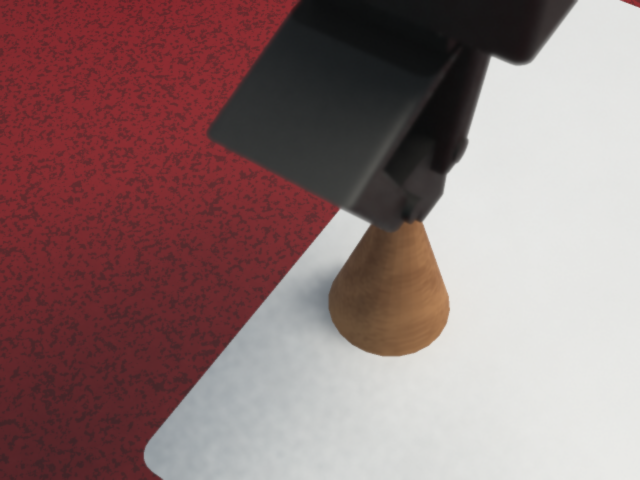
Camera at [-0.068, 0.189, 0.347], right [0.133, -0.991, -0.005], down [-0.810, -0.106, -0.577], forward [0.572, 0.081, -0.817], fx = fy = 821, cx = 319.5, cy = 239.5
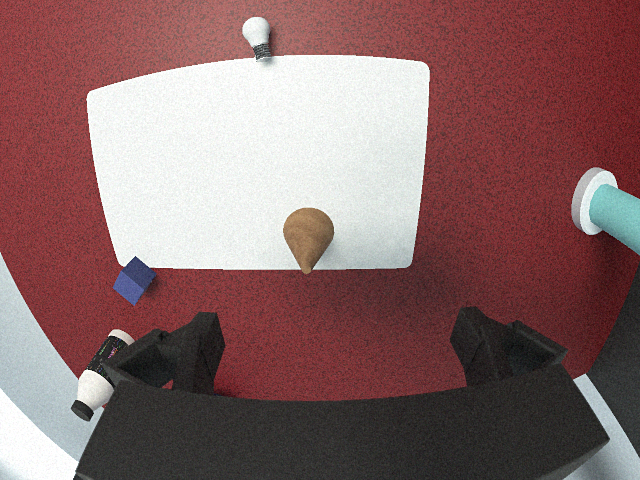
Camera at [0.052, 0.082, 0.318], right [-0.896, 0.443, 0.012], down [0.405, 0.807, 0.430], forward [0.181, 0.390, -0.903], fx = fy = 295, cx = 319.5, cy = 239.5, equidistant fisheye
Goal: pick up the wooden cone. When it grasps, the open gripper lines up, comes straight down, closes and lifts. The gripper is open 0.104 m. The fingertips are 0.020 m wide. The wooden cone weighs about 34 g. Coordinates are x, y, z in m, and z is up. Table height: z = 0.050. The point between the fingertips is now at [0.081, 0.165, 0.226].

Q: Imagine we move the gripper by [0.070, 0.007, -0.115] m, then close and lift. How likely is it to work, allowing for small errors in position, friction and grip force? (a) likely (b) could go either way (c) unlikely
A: b

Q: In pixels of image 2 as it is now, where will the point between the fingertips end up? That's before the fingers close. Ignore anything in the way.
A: [256, 268]

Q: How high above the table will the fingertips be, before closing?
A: 0.061 m

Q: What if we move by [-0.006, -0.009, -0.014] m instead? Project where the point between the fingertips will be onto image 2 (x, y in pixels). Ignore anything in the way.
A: [344, 292]

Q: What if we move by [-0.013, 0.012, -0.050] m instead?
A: [364, 277]

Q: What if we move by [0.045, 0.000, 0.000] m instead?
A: [253, 361]
